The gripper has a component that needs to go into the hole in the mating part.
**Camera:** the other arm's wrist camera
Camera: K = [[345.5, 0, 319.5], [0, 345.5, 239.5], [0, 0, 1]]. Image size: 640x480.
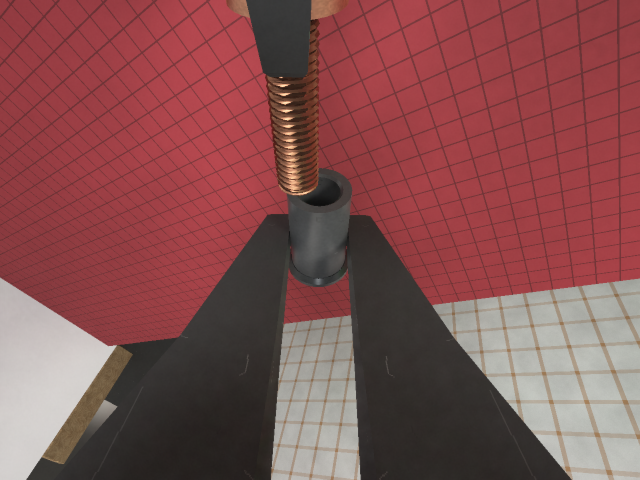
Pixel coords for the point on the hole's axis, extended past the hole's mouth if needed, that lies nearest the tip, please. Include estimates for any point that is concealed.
[319, 182]

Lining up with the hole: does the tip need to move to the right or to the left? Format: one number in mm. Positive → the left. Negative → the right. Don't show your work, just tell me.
-5

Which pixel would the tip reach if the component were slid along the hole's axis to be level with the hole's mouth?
[298, 189]

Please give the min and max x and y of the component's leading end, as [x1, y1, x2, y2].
[278, 169, 317, 196]

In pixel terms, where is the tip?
[298, 182]

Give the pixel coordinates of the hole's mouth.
[319, 189]

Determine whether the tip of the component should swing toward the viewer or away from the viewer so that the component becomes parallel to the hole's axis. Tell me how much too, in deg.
0.2° toward

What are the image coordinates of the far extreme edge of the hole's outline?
[318, 175]
